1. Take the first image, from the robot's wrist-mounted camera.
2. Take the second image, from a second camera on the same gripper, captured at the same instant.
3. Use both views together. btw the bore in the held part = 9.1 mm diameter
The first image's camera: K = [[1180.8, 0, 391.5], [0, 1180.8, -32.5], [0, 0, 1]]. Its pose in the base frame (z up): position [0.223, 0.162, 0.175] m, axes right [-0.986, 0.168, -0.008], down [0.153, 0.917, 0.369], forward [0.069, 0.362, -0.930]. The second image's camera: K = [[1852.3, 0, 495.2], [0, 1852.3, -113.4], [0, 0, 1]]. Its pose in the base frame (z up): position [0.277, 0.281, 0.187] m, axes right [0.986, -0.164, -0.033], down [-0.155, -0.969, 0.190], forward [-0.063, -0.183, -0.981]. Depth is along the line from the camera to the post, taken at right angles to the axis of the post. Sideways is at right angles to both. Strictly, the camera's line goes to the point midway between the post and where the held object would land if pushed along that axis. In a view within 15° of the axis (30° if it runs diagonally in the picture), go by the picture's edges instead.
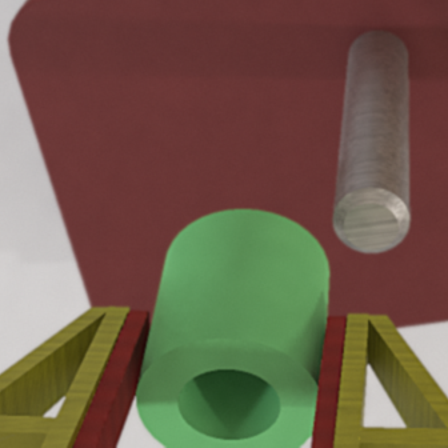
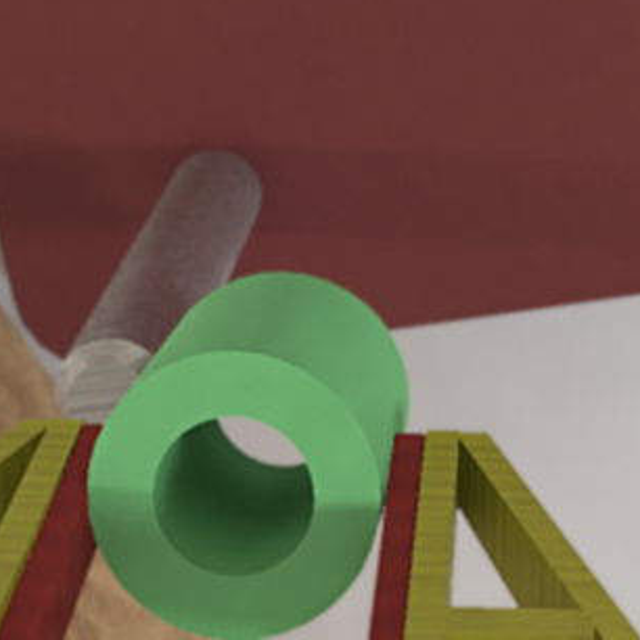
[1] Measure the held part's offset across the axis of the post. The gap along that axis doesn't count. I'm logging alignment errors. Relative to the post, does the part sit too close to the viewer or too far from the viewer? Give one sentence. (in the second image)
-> It sits too close to the viewer.
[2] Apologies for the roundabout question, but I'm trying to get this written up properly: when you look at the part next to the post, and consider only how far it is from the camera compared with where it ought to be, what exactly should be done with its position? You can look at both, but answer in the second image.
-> Move it farther from the camera
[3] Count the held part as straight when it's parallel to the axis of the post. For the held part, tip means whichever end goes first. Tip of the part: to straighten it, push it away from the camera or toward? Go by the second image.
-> Toward
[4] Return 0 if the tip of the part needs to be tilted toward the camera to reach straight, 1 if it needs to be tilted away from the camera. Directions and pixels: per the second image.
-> 0
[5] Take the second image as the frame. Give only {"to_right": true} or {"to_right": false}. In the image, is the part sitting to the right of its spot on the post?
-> {"to_right": true}
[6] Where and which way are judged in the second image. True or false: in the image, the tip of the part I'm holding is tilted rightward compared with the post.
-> True
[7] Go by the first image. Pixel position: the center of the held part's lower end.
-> [247, 270]
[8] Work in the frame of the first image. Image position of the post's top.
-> [371, 226]
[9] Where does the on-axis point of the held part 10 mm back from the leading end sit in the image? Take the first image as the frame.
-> [237, 346]
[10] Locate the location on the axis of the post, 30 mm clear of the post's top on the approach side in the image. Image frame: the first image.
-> [361, 444]
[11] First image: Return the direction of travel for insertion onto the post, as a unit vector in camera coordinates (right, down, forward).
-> [0.01, -0.37, 0.93]
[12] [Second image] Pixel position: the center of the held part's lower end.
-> [283, 396]
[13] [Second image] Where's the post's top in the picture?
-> [109, 401]
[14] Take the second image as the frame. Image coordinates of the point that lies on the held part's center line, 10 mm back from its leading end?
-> [255, 452]
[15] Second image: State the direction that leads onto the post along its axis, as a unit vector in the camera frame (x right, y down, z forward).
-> [0.03, -0.19, 0.98]
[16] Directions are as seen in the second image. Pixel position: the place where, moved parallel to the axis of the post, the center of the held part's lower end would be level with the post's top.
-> [291, 369]
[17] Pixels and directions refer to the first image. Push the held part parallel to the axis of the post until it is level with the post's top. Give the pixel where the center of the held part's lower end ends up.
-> [252, 247]
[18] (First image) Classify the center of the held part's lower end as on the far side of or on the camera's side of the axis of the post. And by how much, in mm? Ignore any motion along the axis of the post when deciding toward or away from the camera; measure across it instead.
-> 4.1 mm to the far side
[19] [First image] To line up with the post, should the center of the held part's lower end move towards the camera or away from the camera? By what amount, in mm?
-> 4.1 mm towards
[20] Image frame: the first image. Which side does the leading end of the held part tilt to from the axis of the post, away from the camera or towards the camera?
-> Towards
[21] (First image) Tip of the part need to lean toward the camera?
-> No
